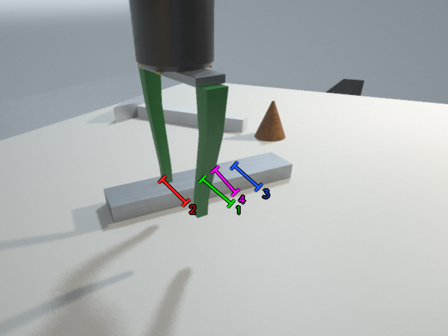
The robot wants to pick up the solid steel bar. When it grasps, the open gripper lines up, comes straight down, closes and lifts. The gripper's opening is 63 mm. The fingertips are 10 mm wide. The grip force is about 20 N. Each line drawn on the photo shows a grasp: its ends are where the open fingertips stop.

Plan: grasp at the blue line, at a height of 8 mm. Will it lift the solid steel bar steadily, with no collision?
No
